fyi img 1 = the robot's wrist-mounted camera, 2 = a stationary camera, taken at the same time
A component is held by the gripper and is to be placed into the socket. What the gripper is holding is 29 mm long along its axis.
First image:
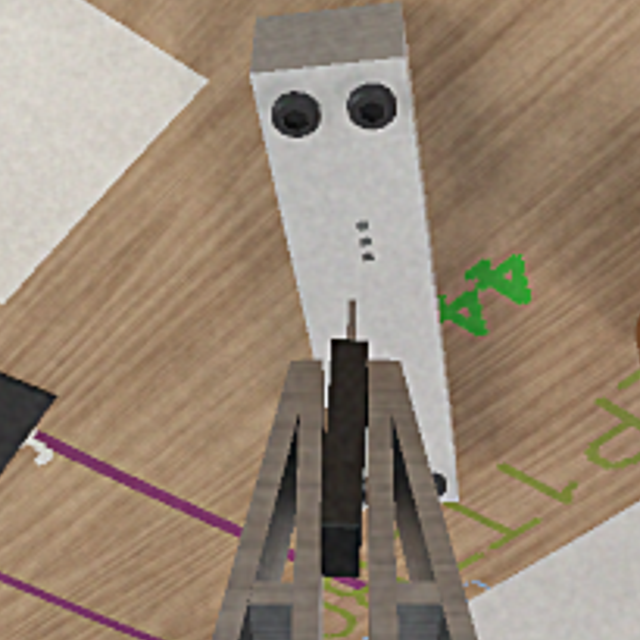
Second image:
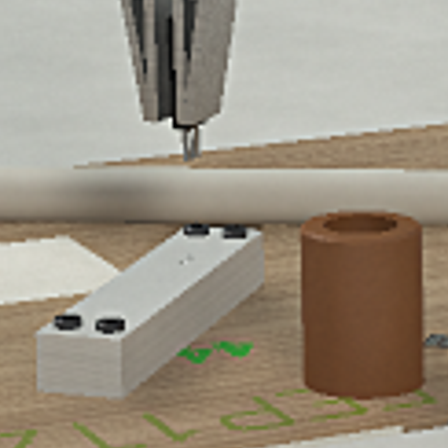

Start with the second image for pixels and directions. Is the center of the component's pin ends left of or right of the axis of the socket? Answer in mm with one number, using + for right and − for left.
1.6
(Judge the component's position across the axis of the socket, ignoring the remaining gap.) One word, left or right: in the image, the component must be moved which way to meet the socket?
left
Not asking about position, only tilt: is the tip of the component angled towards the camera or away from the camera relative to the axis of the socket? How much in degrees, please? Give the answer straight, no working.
Towards, 2.0 degrees
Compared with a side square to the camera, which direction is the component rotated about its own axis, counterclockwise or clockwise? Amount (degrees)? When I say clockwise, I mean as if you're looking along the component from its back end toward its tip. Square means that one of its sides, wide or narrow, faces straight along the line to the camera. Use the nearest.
Unclear from this view: probably between 48.0 degrees clockwise and 9.0 degrees counterclockwise. A closer look or another angle would help.
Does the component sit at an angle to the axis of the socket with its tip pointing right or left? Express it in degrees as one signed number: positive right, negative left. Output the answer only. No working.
1.5
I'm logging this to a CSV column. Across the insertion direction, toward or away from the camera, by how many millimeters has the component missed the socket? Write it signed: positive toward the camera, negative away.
-6.5
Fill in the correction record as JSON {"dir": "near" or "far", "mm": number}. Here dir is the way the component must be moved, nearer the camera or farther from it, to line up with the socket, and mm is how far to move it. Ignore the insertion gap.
{"dir": "near", "mm": 6.5}
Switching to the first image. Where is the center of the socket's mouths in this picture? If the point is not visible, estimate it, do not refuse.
(365, 242)
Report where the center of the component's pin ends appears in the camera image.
(352, 319)
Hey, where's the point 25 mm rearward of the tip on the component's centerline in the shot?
(342, 519)
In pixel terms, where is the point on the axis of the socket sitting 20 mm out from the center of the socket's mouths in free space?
(367, 372)
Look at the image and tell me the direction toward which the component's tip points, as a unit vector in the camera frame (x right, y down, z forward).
[0.04, -0.65, 0.76]
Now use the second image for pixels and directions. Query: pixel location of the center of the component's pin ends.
(192, 159)
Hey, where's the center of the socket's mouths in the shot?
(186, 260)
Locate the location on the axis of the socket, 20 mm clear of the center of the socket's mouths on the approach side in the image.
(183, 159)
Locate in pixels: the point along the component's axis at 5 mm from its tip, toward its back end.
(190, 134)
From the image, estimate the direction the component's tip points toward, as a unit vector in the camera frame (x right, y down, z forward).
[0.05, 1.00, 0.03]
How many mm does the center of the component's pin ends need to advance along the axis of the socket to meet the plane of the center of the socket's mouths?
18.4 mm
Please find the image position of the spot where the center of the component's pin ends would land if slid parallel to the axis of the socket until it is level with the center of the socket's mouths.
(194, 251)
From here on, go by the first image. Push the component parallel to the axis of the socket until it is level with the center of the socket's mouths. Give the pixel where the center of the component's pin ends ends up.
(352, 200)
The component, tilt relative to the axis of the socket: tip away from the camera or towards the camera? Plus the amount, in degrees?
Away, 1.1 degrees
